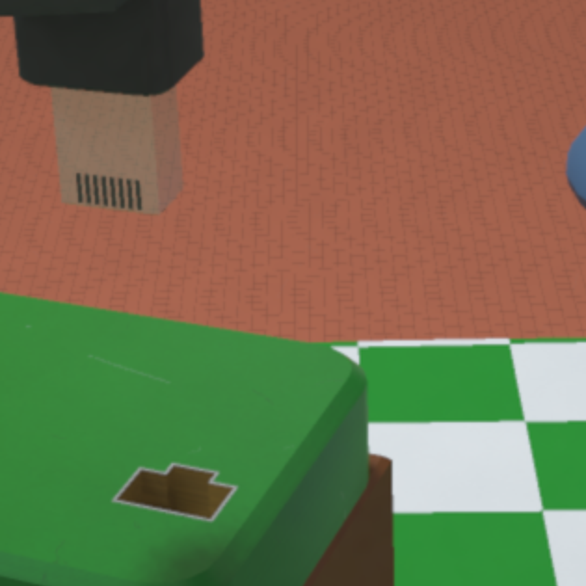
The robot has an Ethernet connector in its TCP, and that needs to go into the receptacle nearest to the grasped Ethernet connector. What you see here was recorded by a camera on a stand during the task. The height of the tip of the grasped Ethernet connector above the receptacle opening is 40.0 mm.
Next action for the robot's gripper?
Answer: Shift the Ethernet connector 3.6 mm to the right and 3.2 mm further from the camera. Then push it straight in.
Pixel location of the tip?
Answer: (122, 197)
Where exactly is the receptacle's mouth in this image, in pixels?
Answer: (175, 494)
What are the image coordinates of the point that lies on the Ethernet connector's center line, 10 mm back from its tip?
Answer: (115, 113)
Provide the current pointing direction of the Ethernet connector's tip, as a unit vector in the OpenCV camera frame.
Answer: [0.08, 0.92, 0.39]
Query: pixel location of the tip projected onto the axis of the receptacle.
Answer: (154, 183)
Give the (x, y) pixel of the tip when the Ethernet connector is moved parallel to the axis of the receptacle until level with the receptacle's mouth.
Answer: (145, 510)
